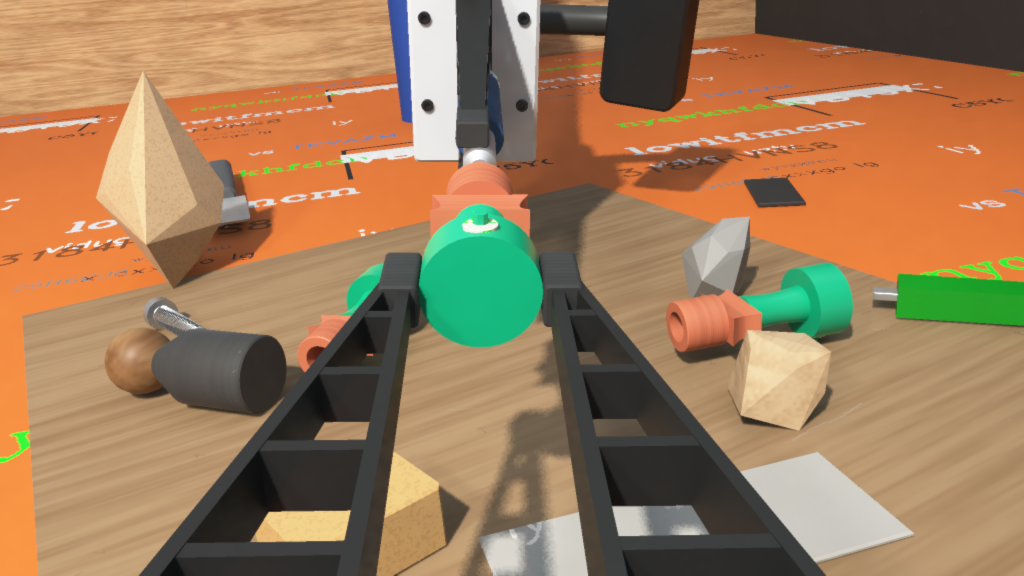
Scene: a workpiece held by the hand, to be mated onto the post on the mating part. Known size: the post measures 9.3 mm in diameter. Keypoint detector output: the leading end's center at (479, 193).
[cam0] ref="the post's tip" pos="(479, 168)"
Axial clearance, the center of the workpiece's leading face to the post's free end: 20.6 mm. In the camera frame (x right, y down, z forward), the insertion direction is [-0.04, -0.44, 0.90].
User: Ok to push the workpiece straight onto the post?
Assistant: Yes. It's lined up and straight, so push it straight on.

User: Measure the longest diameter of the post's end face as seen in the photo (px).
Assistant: 20 px

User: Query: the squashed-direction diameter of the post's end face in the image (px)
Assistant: 19 px

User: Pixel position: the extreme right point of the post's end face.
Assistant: (489, 168)

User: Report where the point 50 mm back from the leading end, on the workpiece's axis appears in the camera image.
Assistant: (480, 280)

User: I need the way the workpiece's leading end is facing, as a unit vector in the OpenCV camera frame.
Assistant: [-0.04, -0.44, 0.90]

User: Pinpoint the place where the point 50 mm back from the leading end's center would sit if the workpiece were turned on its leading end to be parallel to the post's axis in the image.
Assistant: (480, 279)

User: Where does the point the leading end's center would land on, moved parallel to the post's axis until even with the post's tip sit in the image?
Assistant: (479, 168)
